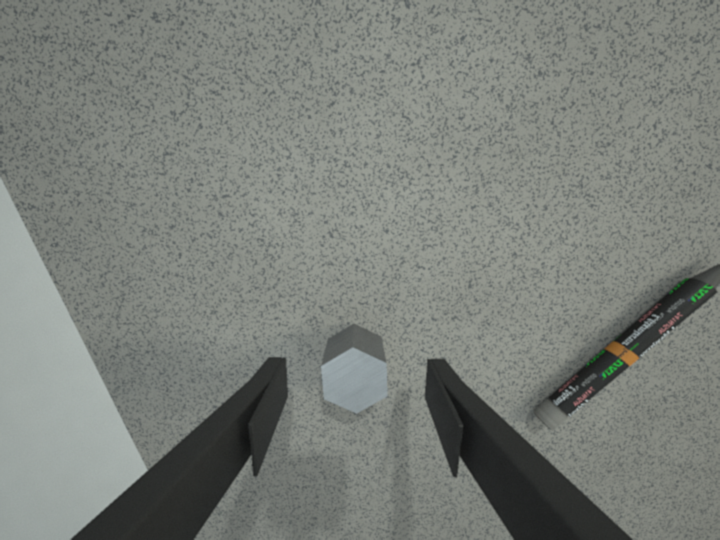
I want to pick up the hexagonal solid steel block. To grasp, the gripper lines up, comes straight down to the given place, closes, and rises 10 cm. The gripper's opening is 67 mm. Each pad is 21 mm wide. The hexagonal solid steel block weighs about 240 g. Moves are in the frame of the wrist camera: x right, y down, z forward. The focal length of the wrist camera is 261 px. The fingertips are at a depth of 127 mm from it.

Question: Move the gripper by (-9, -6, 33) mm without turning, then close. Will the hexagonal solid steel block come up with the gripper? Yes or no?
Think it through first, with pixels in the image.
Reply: Open fingertips: (287, 345) and (397, 345)
Their height above the table: 7 mm
Way in: clear.
The fingers overlap it by 24 mm from their tips.
Width at the pads: 34 mm
Once gripped, the pads press on it head-on.
Weight: about 240 g
Center of mass: (355, 365), 9 mm horizontally from the middle of where it's gripped
The pads can hold that.
Answer: Yes

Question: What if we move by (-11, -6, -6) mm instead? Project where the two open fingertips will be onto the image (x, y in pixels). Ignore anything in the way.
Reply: (258, 369) and (404, 370)

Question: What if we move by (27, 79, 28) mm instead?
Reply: (346, 491) and (459, 492)

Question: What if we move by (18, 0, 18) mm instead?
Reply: (329, 363) and (450, 364)

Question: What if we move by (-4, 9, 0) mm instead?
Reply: (278, 395) and (416, 396)

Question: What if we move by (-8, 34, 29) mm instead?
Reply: (288, 413) and (400, 414)

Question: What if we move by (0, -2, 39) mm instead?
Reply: (304, 348) and (410, 349)
